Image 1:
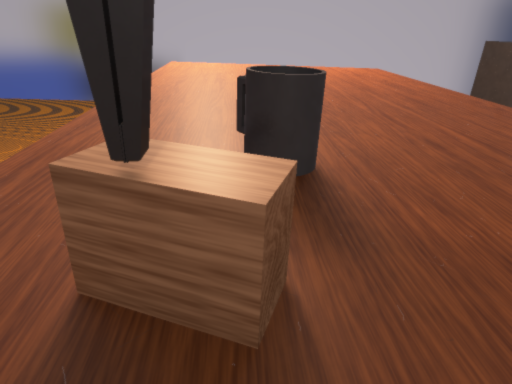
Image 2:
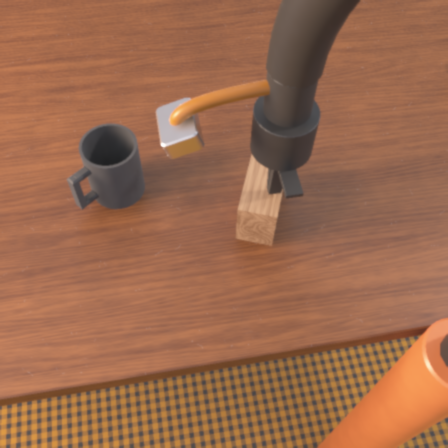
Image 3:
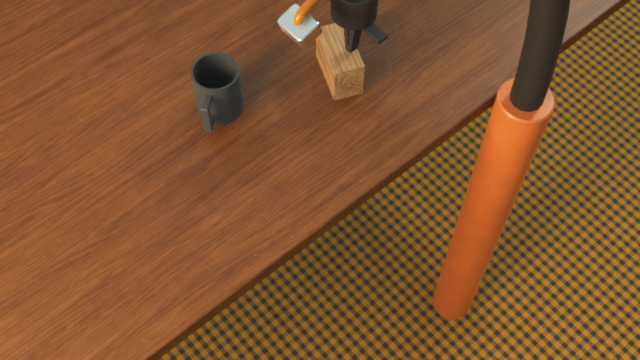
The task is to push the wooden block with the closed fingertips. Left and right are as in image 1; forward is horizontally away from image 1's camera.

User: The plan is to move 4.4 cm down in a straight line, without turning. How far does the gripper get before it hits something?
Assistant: About 0.6 cm
